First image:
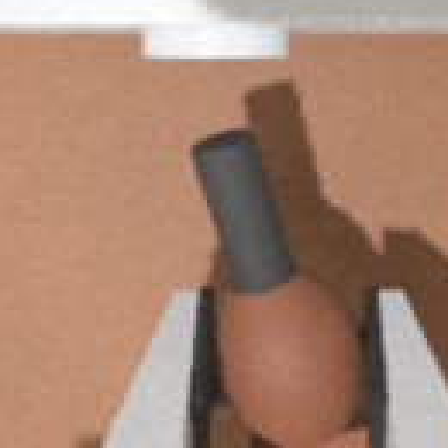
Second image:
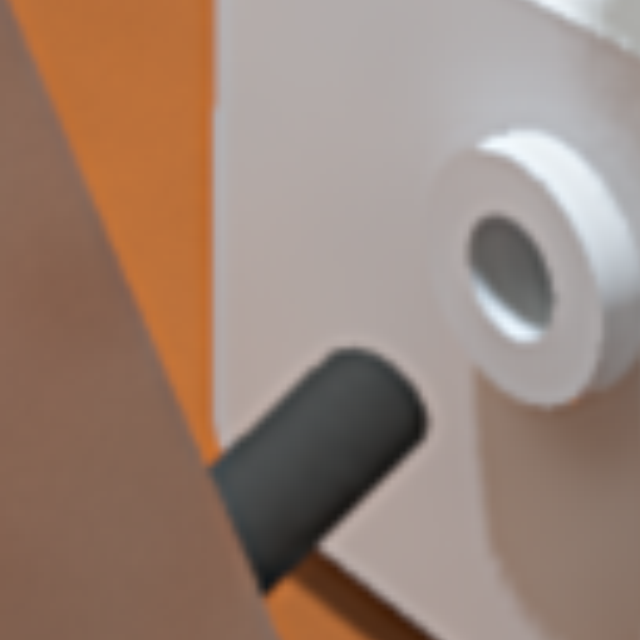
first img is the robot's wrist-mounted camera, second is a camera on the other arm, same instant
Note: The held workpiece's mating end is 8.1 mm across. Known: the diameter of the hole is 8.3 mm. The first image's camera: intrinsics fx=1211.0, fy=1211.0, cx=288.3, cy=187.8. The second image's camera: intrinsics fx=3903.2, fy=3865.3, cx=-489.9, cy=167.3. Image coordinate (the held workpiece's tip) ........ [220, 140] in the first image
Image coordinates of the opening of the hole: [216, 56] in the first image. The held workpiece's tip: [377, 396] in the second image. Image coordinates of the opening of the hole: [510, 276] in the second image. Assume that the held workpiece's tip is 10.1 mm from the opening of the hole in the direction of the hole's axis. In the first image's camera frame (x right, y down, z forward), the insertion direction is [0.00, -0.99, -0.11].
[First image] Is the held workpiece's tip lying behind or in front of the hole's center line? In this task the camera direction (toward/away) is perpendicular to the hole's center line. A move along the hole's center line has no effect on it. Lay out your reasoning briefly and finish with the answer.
The first image: tip at [220, 140], hole at [216, 56]
The second image: tip at [377, 396], hole at [510, 276]
Let g be the gap along the axis, d the offset away from the first image's camera, and s the offset to the right in the first image
s ≈ 0.4 mm
In the first image it looks 10.0 mm out along the axis: 1.0 g = 10.0
In the second image it looks 4.2 mm across the axis (down is positive): 0.75 d + 0.66 s = 4.2
Solving: g = 10.0 mm, d = 5.2 mm
Answer: Behind

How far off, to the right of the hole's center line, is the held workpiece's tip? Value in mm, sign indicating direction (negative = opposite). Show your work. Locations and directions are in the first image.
Tip at [220, 140], hole at [216, 56]
Gap along the axis ≈ 10.1 mm
Pushed straight in, it lands at [220, 56]
Its miss has a component of 3.3 px to the right
Scale that way ≈ 8.47 px/mm
Offset = 3.3 / 8.47 = 0.4 mm
Answer: 0.4

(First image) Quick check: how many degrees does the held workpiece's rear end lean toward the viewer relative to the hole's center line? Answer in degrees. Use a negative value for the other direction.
-12

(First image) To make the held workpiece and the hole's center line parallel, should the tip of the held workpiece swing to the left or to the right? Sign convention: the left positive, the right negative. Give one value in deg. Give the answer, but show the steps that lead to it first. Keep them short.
Tip at [220, 140]
30 mm back along its center line: [288, 354]
If it were straight, that would be at [222, 381]
The difference has a component of 68.1 px to the right
At about 7.9 px/mm, that's 68.1 / 7.9 = 8.6 mm
Its rear end leans asin(8.6 / 30) = 17° that way, so its tip points to the left
Answer: -17
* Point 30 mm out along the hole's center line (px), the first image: [218, 310]
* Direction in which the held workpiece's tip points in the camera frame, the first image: [-0.28, -0.91, -0.31]
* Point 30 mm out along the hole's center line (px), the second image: [107, 420]
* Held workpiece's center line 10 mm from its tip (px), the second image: [279, 490]
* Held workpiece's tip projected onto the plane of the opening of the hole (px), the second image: [507, 349]
